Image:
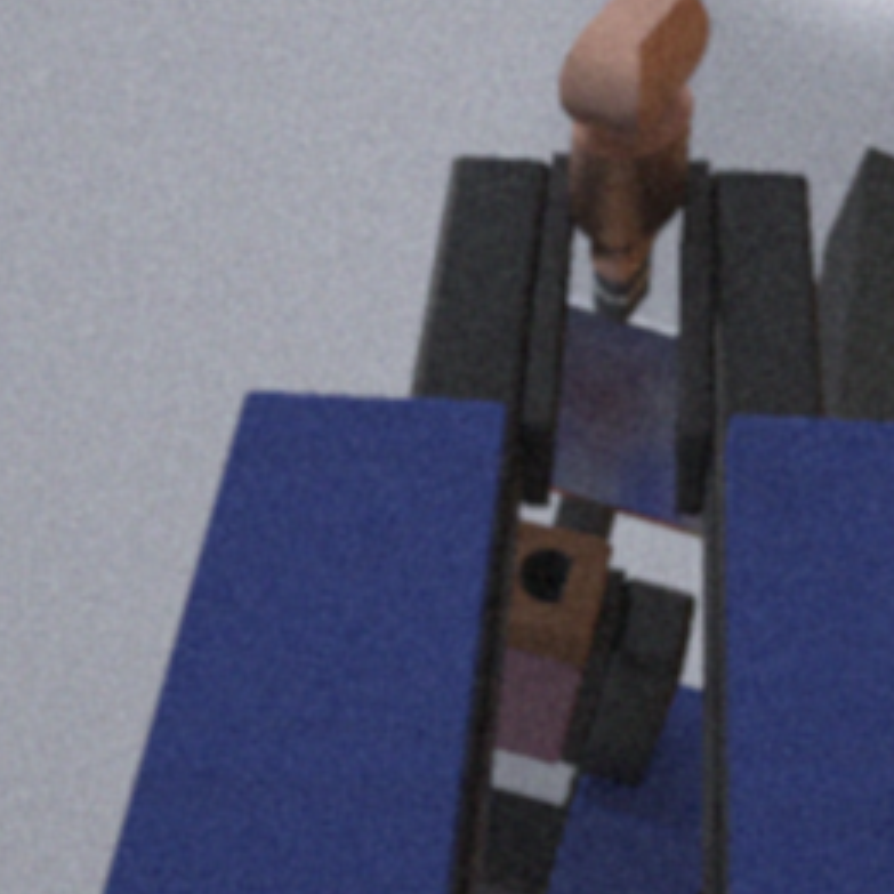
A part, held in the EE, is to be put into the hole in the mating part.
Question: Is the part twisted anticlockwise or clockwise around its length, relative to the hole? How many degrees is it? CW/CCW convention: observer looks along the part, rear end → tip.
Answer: Clockwise, 17°
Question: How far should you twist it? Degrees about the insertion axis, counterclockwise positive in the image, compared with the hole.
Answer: +17
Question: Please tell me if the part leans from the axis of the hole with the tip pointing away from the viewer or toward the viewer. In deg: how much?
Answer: 0°
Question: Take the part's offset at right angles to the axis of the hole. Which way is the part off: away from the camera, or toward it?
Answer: away
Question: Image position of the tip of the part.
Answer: (622, 303)
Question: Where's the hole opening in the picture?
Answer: (548, 575)
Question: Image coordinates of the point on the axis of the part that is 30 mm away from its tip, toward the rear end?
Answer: (635, 71)
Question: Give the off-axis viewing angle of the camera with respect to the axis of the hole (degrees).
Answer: 30°
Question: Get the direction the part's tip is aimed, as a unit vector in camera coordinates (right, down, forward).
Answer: [-0.05, 0.75, 0.67]
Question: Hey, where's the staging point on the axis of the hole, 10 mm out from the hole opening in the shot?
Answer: (558, 529)
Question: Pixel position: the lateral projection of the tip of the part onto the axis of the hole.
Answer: (598, 342)
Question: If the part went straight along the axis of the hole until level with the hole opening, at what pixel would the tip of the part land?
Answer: (570, 537)
